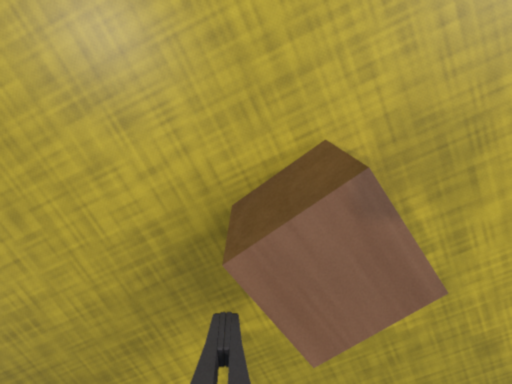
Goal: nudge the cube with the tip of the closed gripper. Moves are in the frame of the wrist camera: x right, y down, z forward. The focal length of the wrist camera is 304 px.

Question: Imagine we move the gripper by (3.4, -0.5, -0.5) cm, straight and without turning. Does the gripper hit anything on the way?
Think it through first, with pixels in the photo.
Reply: Path of the gripper's tip: (226, 321) to (310, 312)
Height above the table: 4.1 cm to 4.4 cm
After 1.6 cm, a finger hits the cube at (278, 310).
Answer: Yes

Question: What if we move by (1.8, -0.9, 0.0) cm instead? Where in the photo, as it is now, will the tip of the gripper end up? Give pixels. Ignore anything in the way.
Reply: (270, 298)

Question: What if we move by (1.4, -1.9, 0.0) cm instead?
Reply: (260, 274)
